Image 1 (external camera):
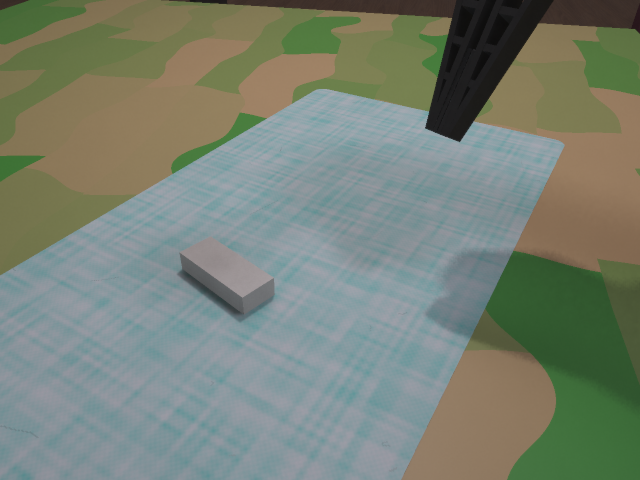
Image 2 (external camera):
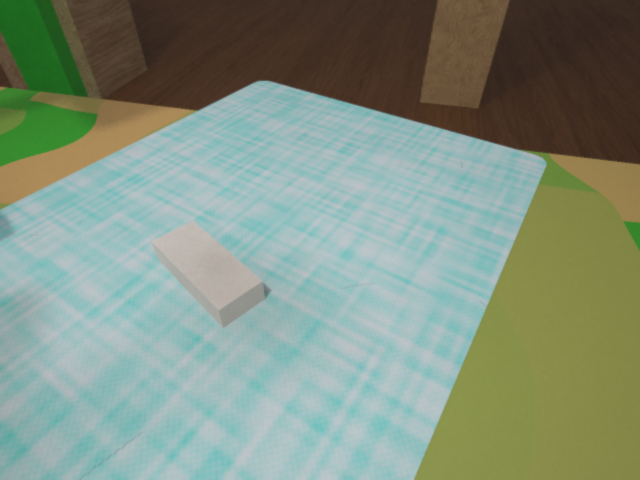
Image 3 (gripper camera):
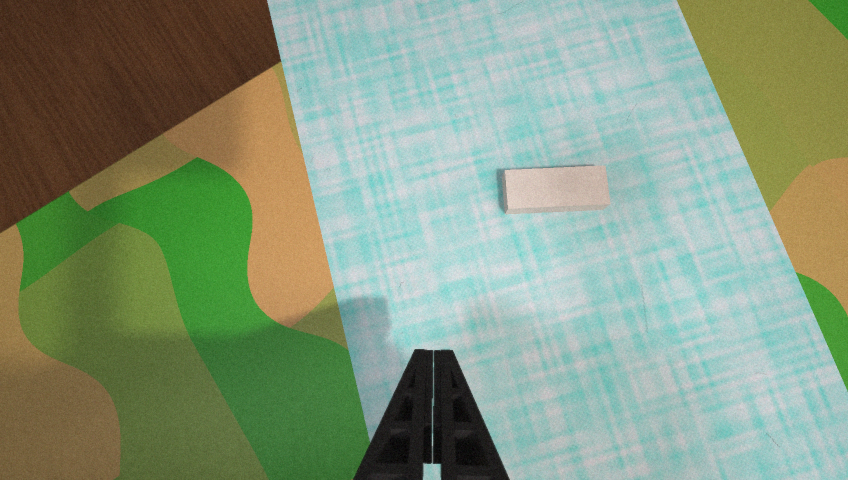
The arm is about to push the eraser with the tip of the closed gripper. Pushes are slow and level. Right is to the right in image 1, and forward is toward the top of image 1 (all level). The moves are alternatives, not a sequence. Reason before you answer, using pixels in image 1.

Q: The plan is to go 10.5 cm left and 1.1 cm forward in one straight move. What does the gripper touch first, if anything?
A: Path of the gripper's tip: (442, 135) to (230, 123)
Height above the table: 8.2 cm to 8.2 cm
Nothing is in the way.
Answer: Nothing

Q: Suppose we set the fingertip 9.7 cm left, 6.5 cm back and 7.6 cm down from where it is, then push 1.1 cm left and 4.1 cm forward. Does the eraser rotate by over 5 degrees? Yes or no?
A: Center of mass: (226, 273)
Path: (238, 340) to (226, 283)
Looking along the push, its line passes 0.1 cm left of the center of mass.
The fingertip meets that side 58° from head-on, so it slides along it, and the force ends up right of the center of mass.
That turns it counterclockwise.
Answer: Yes
